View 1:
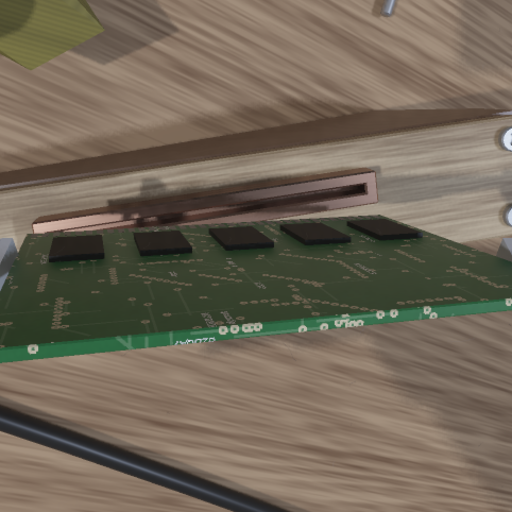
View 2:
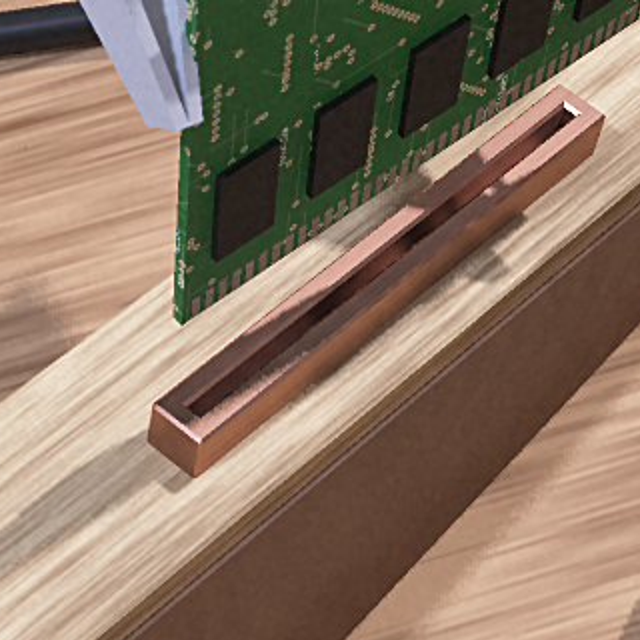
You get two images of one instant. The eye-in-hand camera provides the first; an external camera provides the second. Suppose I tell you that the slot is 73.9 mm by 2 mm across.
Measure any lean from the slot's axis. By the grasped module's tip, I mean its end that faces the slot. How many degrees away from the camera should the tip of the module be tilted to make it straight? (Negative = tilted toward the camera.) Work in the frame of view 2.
-7°

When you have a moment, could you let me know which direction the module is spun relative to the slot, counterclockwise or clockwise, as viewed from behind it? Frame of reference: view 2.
Clockwise

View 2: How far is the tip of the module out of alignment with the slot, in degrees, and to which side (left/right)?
3 degrees, right

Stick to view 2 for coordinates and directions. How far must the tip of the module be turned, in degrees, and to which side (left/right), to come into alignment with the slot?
3 degrees, left
